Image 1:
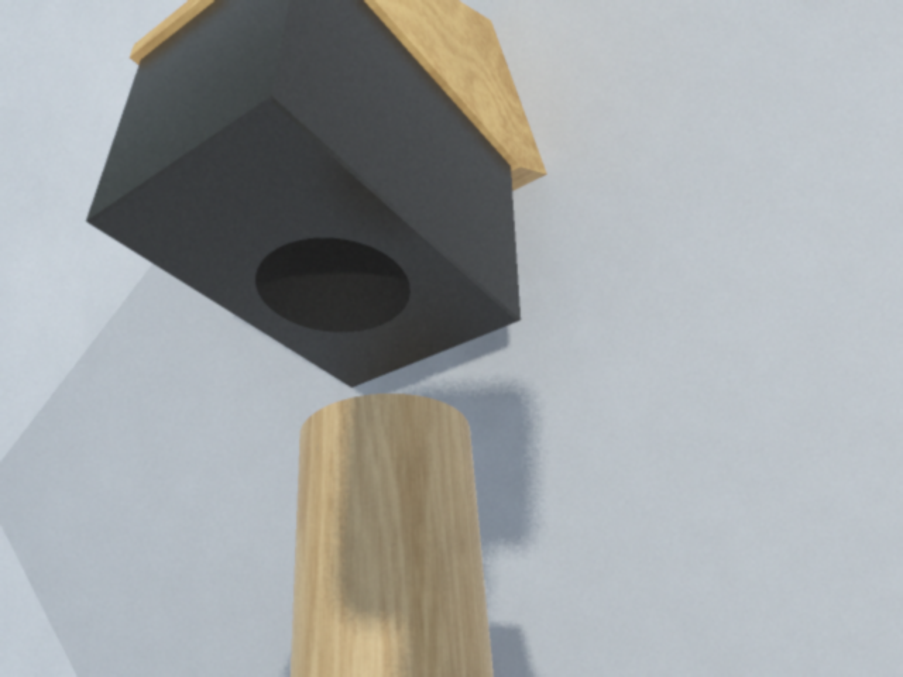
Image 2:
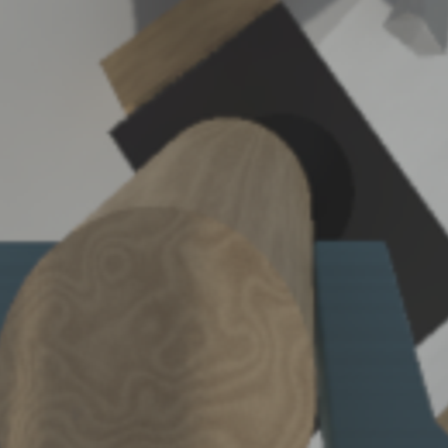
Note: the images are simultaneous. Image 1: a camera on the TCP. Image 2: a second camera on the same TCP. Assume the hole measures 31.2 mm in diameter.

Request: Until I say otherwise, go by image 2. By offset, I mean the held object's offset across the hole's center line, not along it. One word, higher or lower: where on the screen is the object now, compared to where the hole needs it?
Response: higher

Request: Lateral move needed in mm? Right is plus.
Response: 12 mm

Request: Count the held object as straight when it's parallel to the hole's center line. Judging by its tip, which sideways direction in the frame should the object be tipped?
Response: Left

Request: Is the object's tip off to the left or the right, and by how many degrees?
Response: The right, 3.9°

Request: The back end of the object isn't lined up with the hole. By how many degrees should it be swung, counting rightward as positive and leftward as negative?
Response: +3.9°
